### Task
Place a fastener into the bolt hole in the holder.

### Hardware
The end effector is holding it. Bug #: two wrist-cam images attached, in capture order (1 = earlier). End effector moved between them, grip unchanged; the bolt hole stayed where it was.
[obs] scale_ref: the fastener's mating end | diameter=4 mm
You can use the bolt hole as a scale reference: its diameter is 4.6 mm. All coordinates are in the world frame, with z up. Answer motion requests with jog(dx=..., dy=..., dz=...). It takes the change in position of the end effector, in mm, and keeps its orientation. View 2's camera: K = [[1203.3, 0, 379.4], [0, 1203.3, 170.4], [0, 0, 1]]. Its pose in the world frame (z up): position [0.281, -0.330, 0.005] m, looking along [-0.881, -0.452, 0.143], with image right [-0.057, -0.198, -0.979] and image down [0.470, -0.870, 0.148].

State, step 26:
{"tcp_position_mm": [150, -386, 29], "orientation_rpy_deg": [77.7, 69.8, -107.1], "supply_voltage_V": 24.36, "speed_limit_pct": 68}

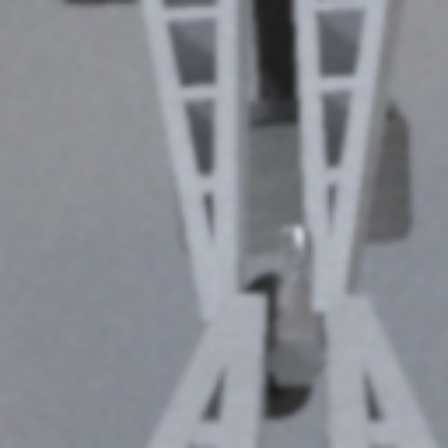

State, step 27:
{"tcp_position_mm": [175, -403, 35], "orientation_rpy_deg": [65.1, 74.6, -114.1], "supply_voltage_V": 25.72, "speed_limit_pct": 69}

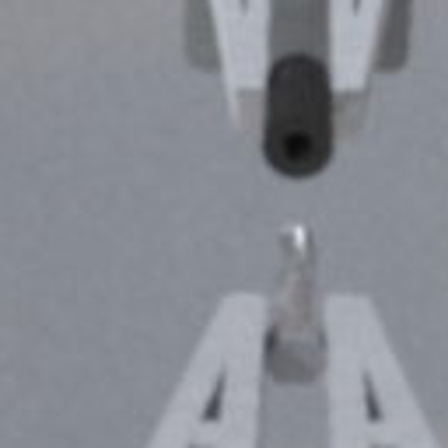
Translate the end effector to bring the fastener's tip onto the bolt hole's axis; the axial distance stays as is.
jog(dx=0, dy=0, dz=0)
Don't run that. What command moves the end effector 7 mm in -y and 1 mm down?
jog(dx=0, dy=-7, dz=-1)
